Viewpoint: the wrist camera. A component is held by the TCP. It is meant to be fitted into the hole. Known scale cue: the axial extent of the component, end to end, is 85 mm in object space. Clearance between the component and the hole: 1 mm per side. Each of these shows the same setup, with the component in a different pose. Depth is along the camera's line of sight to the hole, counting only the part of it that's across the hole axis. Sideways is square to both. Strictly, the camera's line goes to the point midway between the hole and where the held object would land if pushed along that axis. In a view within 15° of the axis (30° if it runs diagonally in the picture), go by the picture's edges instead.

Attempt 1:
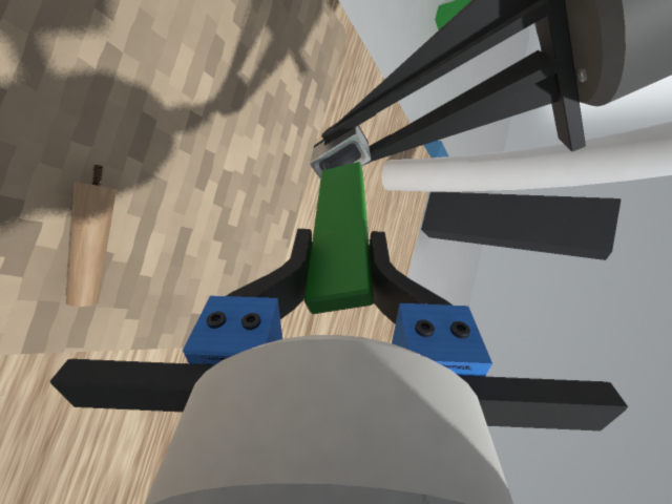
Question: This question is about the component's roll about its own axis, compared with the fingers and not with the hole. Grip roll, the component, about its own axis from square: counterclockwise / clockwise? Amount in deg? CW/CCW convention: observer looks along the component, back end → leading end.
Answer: Counterclockwise, 17°

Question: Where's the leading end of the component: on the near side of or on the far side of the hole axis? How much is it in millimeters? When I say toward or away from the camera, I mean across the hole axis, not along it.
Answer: Far side, 2.5 mm

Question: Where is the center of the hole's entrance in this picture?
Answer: (339, 161)

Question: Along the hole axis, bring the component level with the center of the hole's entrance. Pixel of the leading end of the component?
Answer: (342, 166)

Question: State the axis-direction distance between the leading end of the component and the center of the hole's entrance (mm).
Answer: 6.4 mm

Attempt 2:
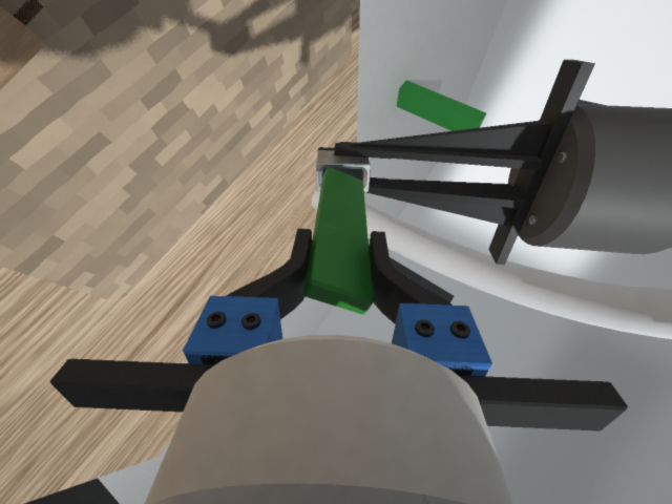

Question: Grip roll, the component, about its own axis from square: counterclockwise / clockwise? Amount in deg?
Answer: Clockwise, 21°

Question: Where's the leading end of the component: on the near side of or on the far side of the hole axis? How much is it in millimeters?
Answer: Near side, 1.9 mm

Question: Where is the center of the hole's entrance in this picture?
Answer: (342, 178)

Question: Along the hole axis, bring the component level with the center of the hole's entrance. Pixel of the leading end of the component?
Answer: (342, 175)

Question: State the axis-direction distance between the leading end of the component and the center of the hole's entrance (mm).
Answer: 5.4 mm

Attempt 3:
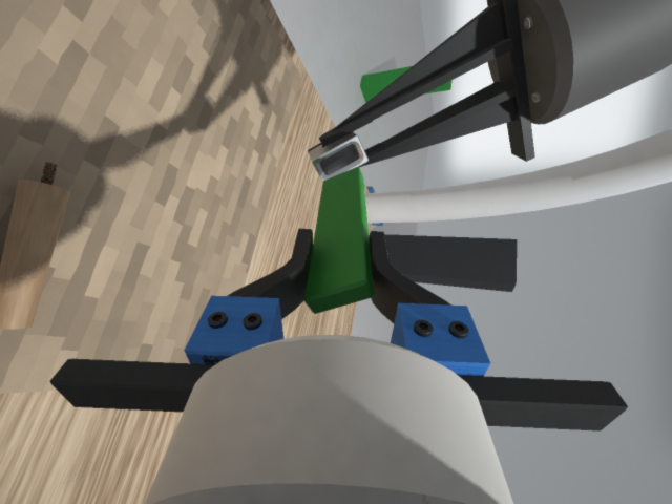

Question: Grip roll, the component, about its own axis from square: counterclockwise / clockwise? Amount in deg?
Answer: Counterclockwise, 26°

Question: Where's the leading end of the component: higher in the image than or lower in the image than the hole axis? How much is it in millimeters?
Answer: Lower, 5.1 mm

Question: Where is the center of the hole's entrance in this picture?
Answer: (340, 161)

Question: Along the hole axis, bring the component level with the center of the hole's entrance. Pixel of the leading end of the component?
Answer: (337, 170)

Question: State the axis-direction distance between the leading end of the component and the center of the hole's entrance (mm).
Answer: 16.4 mm

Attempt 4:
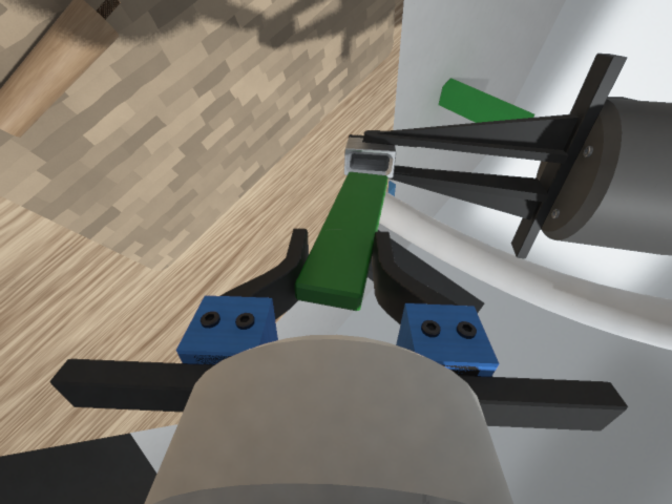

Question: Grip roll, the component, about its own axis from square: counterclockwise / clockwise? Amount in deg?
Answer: 0°

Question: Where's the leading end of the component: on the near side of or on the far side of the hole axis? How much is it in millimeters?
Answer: Near side, 0.3 mm

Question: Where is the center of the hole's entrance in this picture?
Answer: (369, 163)

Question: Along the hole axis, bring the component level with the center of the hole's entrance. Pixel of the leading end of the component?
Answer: (369, 163)

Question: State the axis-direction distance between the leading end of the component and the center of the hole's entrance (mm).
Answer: 22.2 mm

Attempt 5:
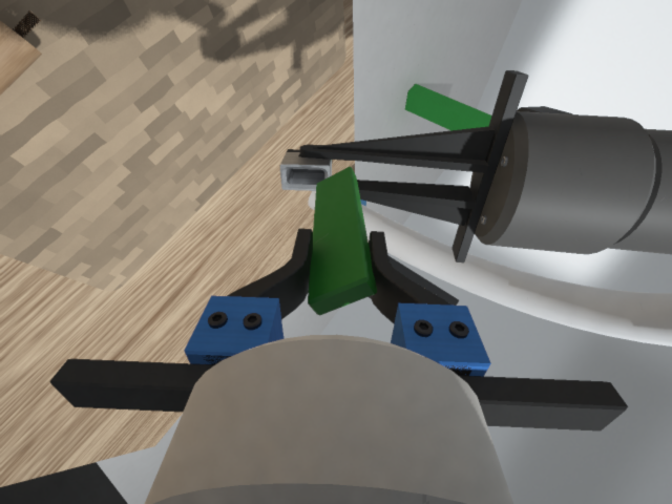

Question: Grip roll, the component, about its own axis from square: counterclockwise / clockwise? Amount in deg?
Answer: Counterclockwise, 30°

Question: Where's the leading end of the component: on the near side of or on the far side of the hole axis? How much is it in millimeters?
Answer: Near side, 10.2 mm

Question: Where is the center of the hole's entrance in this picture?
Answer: (305, 178)

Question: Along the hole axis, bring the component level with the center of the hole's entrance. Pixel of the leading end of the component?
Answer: (337, 167)

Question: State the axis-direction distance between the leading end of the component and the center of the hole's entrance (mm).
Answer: 17.4 mm

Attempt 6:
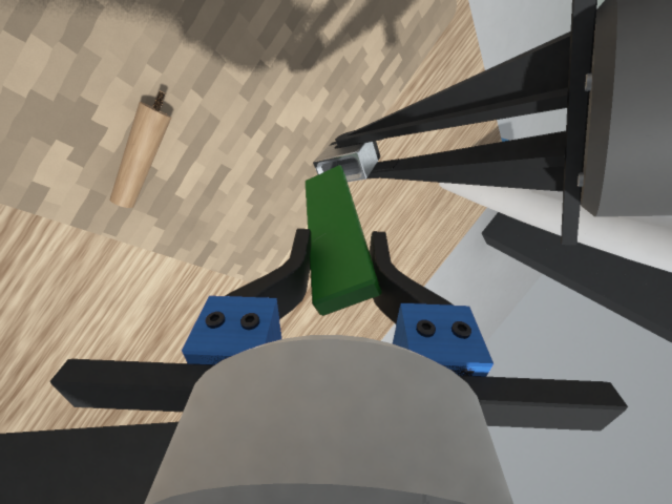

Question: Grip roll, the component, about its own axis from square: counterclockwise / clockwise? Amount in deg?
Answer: Counterclockwise, 24°

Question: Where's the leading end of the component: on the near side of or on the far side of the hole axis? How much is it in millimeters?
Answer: Near side, 0.6 mm

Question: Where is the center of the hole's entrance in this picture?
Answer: (338, 170)

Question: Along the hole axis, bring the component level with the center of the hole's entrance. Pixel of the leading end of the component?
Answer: (335, 166)

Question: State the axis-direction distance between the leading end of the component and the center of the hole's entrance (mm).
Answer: 13.4 mm

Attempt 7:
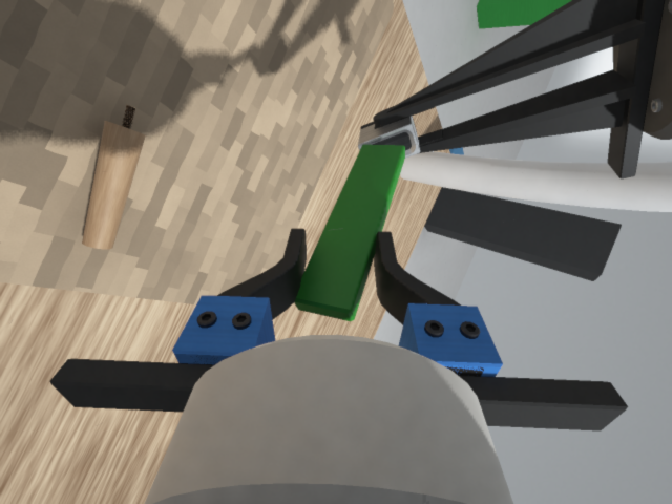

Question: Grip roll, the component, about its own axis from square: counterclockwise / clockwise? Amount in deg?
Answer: Counterclockwise, 12°

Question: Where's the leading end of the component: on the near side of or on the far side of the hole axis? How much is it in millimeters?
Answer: Near side, 5.1 mm

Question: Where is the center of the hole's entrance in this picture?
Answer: (388, 149)

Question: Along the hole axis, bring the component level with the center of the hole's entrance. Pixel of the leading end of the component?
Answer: (384, 139)

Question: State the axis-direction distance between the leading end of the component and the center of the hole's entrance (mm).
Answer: 13.2 mm

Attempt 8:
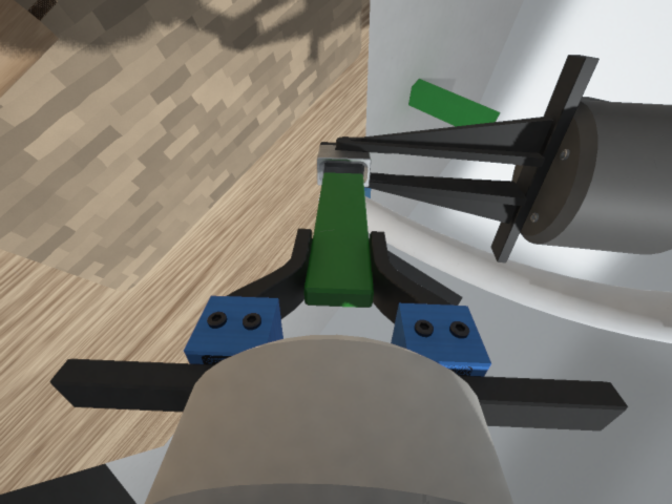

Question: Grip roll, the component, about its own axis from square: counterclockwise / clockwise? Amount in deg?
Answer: 0°

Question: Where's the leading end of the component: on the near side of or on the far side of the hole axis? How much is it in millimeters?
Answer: 0.0 mm

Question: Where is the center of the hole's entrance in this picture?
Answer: (343, 172)

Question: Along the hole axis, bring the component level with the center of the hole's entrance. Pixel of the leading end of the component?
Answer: (343, 172)

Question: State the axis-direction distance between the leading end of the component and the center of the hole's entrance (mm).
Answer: 8.3 mm
